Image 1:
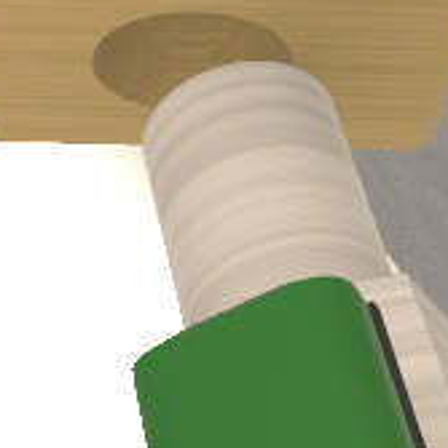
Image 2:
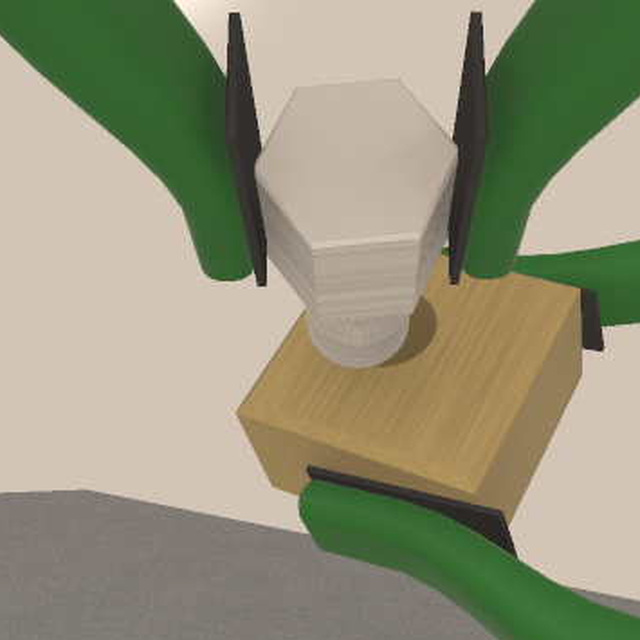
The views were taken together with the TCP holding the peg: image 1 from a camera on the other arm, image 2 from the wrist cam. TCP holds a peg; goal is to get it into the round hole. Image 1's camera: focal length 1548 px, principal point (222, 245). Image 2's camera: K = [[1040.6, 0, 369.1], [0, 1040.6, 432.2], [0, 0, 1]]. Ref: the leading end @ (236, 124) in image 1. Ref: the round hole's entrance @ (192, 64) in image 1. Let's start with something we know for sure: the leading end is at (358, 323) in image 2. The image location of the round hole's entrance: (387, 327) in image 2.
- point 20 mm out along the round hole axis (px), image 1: (192, 285)
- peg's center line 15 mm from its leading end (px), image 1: (275, 257)
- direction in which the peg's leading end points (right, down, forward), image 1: [-0.20, -0.75, 0.63]
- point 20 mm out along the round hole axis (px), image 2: (365, 243)
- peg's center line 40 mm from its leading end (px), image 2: (357, 198)
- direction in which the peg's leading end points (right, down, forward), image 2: [-0.01, 0.30, 0.95]
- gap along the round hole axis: 4 mm
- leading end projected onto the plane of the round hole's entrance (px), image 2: (362, 339)
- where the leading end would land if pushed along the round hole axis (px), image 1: (235, 81)
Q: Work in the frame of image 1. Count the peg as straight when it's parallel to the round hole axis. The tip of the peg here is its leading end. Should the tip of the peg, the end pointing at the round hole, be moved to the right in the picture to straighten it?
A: Yes
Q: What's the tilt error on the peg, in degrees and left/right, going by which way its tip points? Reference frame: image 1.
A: 11° left
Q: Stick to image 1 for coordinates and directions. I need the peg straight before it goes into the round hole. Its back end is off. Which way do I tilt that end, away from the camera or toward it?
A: Away from the camera.
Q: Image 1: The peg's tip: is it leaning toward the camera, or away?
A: away
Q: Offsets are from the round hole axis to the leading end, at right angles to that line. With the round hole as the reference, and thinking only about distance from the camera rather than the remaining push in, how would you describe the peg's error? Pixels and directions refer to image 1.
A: Further from the camera than the target
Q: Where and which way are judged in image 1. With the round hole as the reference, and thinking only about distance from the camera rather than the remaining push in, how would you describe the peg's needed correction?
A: Closer to the camera
